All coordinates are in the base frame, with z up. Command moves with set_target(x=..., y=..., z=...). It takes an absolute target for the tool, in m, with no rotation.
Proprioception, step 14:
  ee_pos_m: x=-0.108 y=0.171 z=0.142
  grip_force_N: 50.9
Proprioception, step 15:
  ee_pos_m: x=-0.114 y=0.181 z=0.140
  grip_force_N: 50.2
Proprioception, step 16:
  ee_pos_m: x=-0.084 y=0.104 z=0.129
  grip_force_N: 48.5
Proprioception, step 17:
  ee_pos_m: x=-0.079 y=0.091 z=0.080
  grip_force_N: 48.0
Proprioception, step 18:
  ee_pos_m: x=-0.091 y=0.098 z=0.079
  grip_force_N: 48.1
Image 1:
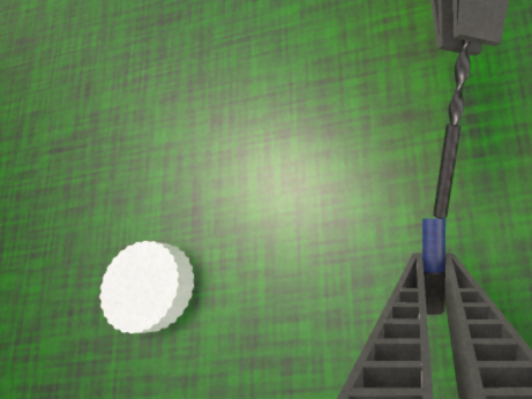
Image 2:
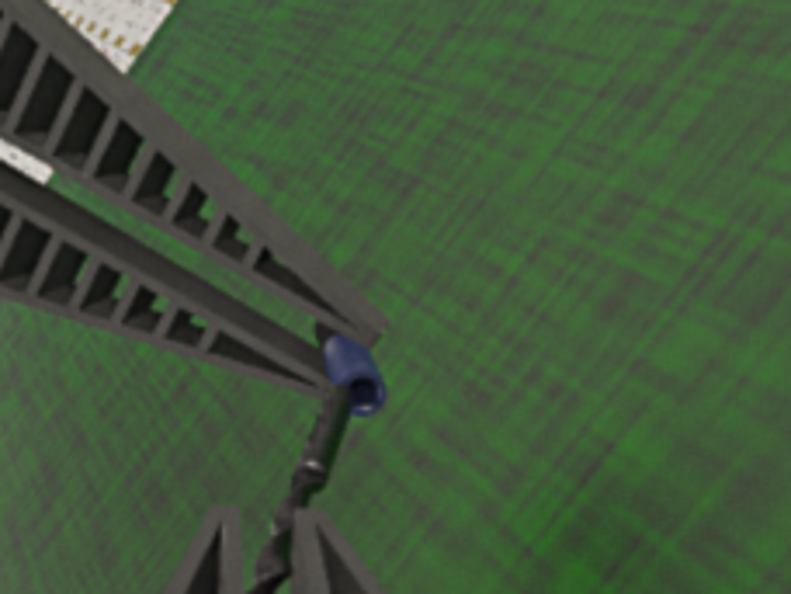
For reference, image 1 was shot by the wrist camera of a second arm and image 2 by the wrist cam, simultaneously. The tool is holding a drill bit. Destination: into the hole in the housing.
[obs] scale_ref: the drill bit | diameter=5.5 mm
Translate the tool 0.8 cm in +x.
set_target(x=-0.083, y=0.098, z=0.079)
